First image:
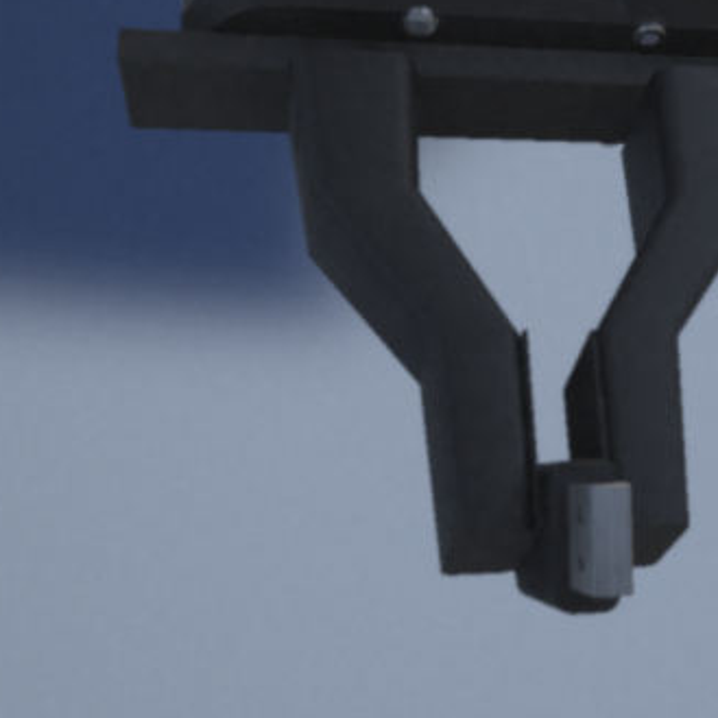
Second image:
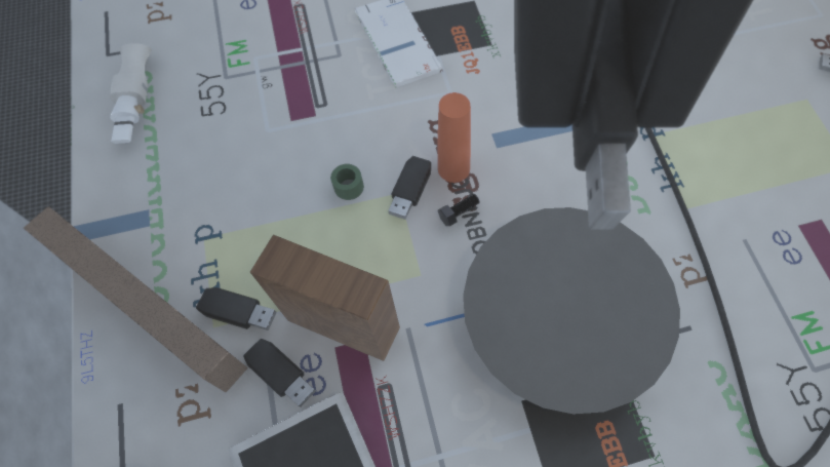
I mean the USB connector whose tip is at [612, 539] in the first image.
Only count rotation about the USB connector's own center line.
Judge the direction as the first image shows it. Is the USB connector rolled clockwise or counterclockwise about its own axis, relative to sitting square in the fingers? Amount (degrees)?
0 deg
